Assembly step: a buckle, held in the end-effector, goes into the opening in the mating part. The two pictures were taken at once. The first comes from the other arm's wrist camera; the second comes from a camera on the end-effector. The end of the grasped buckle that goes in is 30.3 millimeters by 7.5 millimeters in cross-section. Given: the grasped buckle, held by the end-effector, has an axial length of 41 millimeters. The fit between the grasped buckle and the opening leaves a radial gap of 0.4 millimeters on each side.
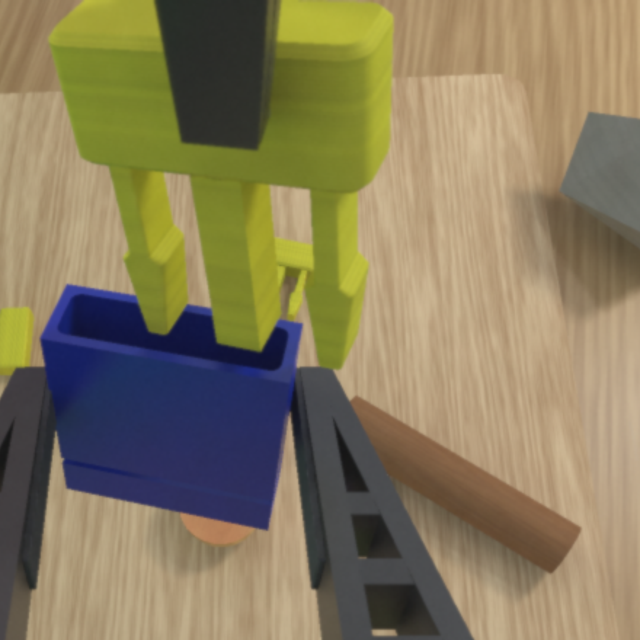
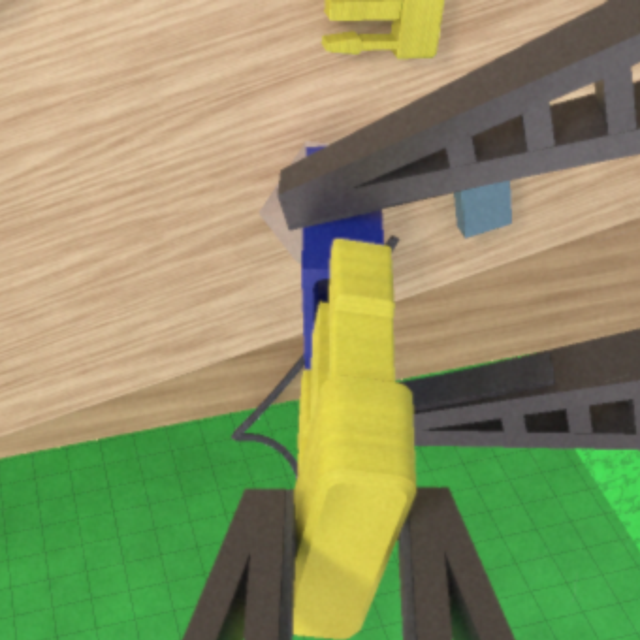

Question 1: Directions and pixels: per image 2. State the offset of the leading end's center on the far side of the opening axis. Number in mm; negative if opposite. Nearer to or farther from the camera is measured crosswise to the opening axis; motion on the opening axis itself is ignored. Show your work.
Image 2: leading end at (343, 319), opening at (344, 371)
Image 1: leading end at (249, 331), opening at (172, 330)
Let g be the gap along the axis, d the offset away from image 2's camera, and s the offset to the right in image 2
s ≈ -0.1 mm
In image 2 it looks -7.0 mm out along the axis: 0.6 g + 0.8 d = -7.0
In image 1 it looks 10.3 mm across the axis (right is positive): -0.97 d - 0.26 s = 10.3
Solving: g = 2.5 mm, d = -10.6 mm
Final answer: -10.6
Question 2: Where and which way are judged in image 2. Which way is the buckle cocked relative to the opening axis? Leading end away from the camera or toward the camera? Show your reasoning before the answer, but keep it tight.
Leading end at (343, 319)
30 mm back along its center line: (342, 493)
If it were straight, that would be at (344, 466)
The difference has a component of 29.7 px away from the camera
At about 6.11 px/mm, that's 29.7 / 6.11 = 4.9 mm
Its back end leans asin(4.9 / 30) = 9° that way, so its leading end points toward the camera
Final answer: Toward
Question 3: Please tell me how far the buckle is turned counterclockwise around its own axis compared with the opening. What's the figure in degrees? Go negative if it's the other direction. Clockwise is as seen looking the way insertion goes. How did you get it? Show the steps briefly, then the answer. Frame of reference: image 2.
Across its leading end, its midline runs from (316, 315) to (370, 323)
Matched to the opening, that would run from (316, 319) to (370, 319)
So it's rolled about 11° clockwise
Final answer: -11
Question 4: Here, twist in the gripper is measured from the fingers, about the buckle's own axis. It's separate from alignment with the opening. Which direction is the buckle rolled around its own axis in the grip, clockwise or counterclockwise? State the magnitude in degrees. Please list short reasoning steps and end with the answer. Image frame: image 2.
Across its leading end, its midline runs from (316, 315) to (370, 323)
Square in the fingers, that would run from (316, 319) to (370, 319)
So it's rolled about 11° clockwise
Final answer: Clockwise, 11°
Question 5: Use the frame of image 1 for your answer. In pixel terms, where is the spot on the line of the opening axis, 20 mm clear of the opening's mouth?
(171, 209)
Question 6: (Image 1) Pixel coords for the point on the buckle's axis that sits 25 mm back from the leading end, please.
(228, 163)
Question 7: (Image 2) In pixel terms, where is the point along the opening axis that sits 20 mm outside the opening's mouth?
(344, 462)
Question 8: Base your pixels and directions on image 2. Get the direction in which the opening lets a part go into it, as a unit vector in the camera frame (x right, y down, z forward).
[0.01, -0.72, 0.70]
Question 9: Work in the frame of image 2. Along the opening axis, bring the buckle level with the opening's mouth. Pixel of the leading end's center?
(343, 309)
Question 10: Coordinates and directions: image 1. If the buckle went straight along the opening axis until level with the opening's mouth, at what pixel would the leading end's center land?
(248, 343)
